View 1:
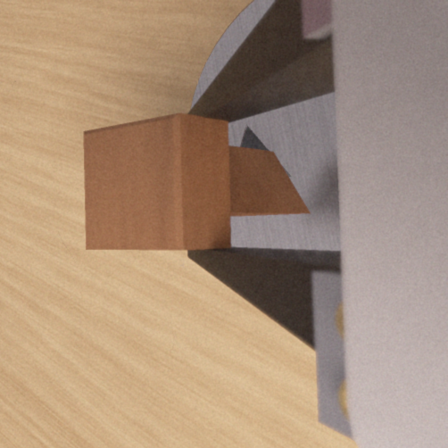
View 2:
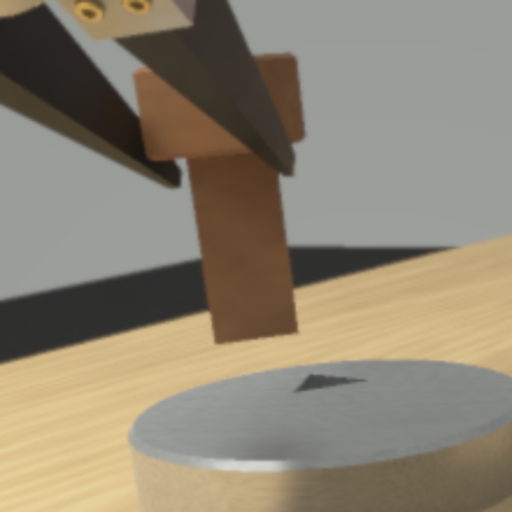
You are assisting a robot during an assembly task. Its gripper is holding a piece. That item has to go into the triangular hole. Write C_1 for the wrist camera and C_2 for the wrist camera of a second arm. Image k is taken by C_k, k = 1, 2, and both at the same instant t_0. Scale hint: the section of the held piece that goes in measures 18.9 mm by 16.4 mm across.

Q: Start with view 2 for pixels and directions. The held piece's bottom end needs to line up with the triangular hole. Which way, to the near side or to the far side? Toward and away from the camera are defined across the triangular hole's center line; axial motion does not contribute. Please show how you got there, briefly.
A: View 2: tip at (254, 334), triangular hole at (325, 381)
View 1: tip at (274, 193), triangular hole at (253, 164)
Let g be the gap along the axis, d the offset away from view 2's camera, and s the offset to the right in view 2
s ≈ -15.2 mm
In view 2 it looks 11.9 mm out along the axis: 0.98 g + 0.22 d + 0.01 s = 11.9
In view 1 it looks 6.7 mm across the axis (down is positive): 0.58 d - 0.81 s = 6.7
Solving: g = 14.5 mm, d = -9.7 mm
=> far side
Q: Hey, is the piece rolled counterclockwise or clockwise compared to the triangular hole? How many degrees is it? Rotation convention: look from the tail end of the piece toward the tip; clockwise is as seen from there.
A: 10° clockwise
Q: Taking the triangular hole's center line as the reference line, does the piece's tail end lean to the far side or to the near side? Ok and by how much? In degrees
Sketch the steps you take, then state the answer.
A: If it were straight, the piece would be seen about 80° from end-on
It's seen about 79° from end-on
Its tail end leans 80 - 79 = 1° to the near side, so its tip points to the far side
=> 1° to the near side
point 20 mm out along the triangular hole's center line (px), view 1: (212, 160)
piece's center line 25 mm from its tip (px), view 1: (219, 190)
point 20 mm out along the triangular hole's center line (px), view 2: (316, 297)
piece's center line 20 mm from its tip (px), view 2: (242, 244)
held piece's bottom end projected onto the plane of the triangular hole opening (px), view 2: (262, 396)
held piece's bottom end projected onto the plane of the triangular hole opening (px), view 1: (303, 195)
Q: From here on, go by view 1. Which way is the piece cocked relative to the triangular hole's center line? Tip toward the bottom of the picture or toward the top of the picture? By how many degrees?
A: 0°
